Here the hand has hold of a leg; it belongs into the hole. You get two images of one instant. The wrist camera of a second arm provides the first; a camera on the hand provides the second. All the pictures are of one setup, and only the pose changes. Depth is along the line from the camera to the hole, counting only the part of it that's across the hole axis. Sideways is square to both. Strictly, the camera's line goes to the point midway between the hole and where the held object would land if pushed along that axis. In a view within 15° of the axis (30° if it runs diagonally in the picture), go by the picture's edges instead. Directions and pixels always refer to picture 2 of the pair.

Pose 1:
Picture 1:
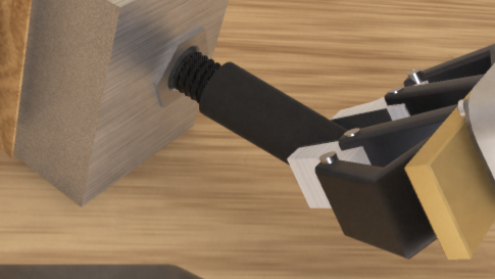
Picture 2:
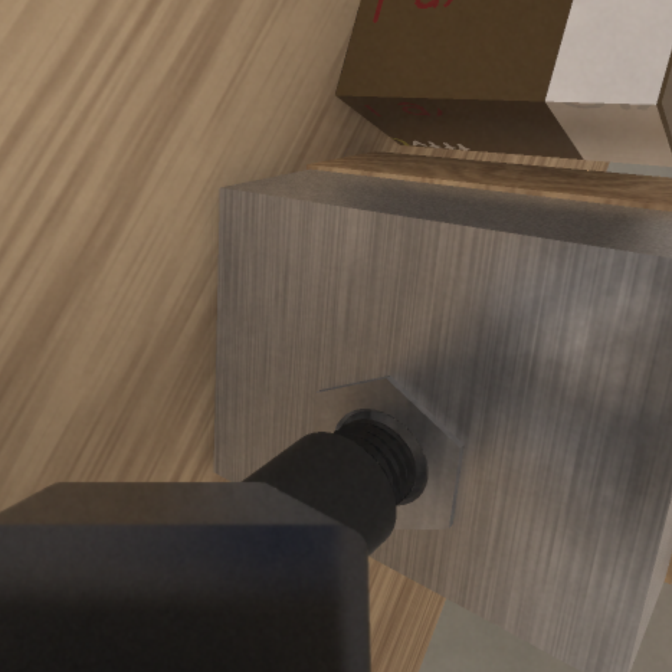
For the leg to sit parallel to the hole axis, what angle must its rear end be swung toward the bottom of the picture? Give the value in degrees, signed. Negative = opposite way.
0
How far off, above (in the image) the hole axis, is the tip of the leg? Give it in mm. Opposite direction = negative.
0.0
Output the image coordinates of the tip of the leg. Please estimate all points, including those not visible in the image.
(376, 458)
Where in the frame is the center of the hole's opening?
(378, 457)

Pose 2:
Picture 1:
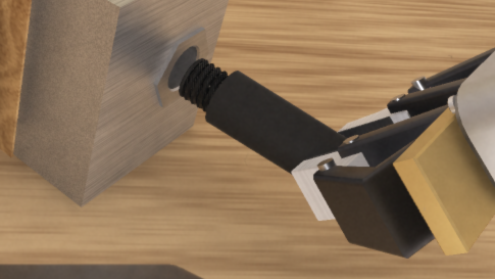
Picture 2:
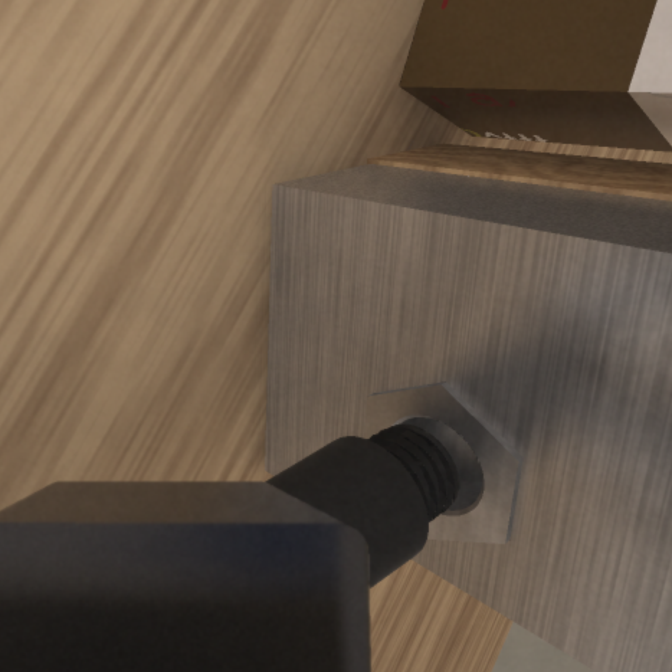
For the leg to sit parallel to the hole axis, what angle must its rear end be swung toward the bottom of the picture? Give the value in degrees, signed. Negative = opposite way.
1
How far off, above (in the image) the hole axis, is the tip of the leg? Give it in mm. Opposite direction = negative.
1.1
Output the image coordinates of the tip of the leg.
(418, 466)
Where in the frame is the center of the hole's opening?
(431, 465)

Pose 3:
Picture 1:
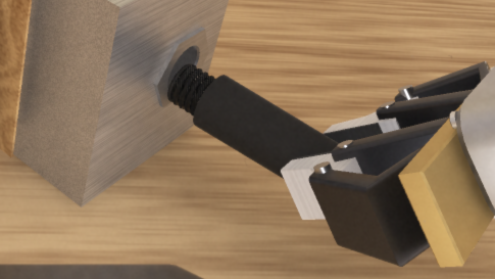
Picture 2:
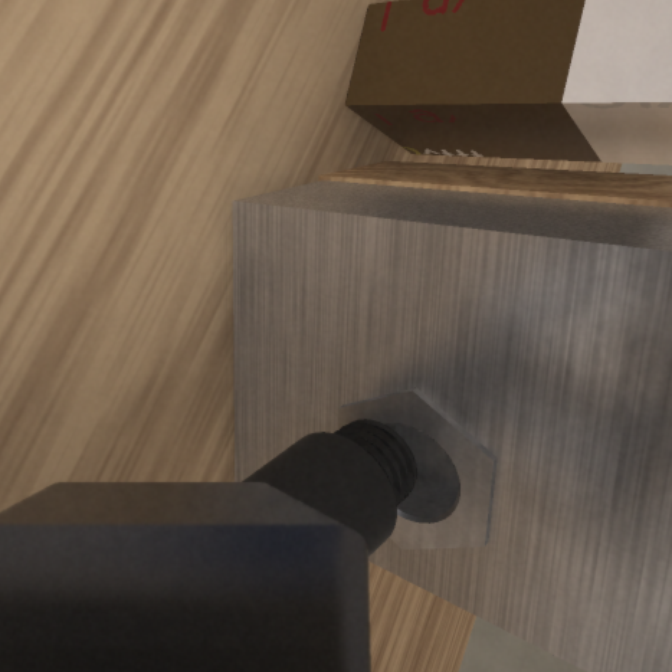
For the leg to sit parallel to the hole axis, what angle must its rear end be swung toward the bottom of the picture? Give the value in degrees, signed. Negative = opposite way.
0
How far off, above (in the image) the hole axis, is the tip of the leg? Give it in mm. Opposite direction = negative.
4.9
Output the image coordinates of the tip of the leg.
(377, 458)
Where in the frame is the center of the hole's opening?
(407, 473)

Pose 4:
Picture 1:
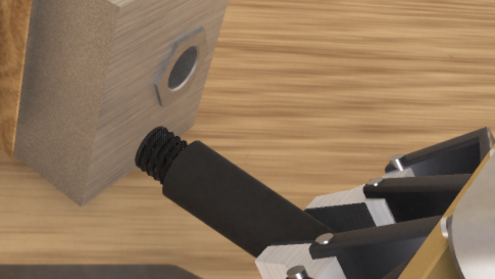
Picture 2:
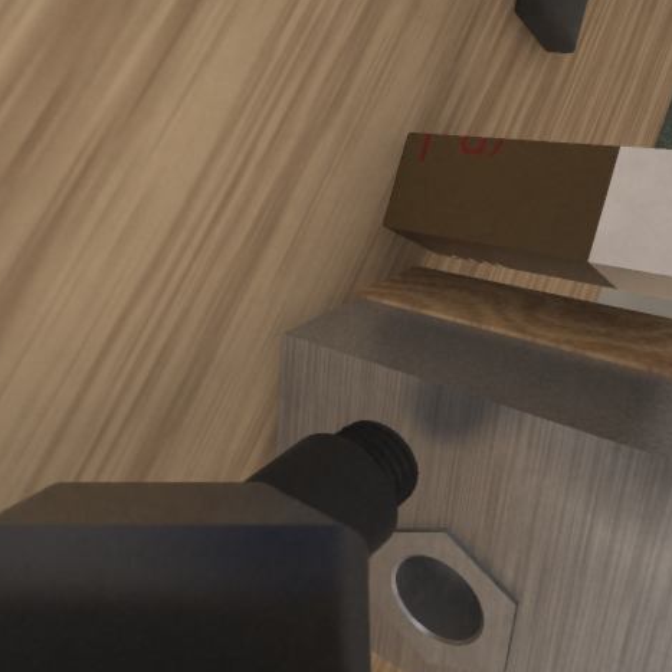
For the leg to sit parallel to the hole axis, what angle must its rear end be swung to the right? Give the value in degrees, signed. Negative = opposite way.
0
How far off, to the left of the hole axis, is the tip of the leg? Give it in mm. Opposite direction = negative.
22.8
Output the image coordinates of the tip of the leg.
(378, 459)
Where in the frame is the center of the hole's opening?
(435, 599)

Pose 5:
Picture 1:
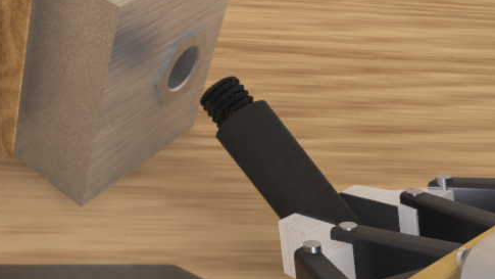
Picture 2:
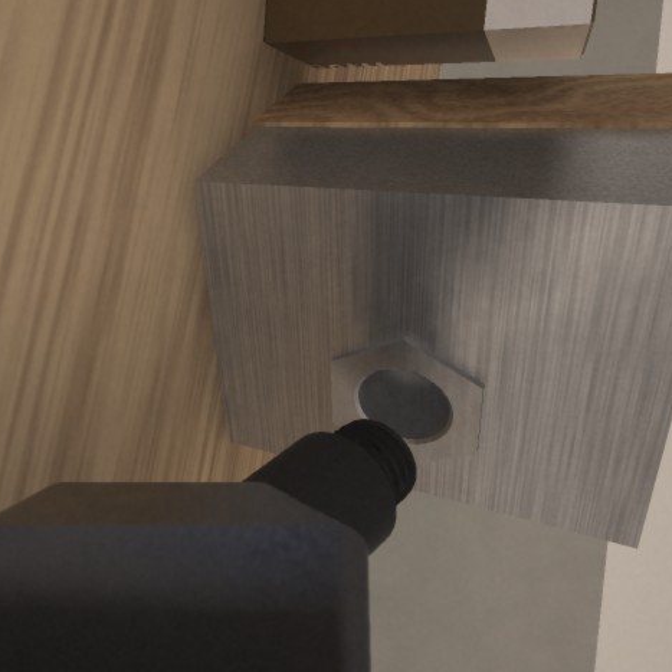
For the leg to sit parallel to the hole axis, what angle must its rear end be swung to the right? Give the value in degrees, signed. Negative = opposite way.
18
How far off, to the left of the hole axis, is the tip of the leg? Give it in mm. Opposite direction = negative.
1.4
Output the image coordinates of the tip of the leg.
(376, 458)
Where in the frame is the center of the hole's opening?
(401, 407)

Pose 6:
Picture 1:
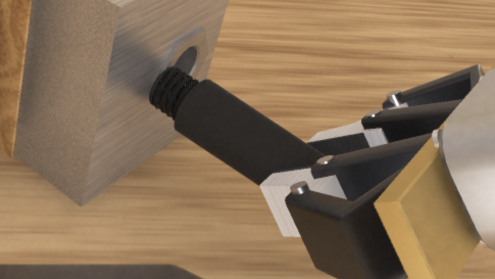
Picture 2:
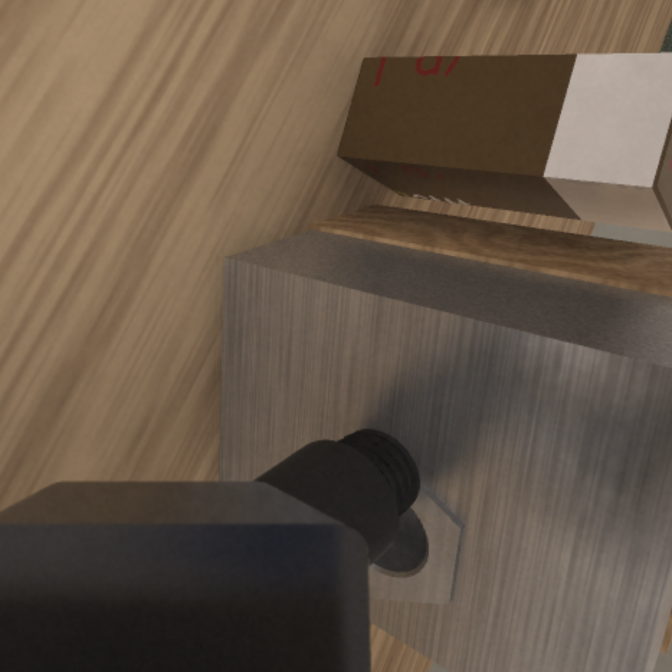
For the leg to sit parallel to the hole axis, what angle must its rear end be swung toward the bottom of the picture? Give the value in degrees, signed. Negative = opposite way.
2
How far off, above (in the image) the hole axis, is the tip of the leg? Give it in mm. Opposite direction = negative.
7.4
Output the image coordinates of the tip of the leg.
(379, 469)
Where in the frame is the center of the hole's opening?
(379, 529)
